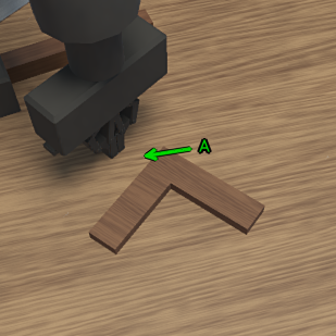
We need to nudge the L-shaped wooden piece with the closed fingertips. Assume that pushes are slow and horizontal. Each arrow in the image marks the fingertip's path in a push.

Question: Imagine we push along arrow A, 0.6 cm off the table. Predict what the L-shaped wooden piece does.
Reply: It slides, and turns counterclockwise by about 20° (seen from above).
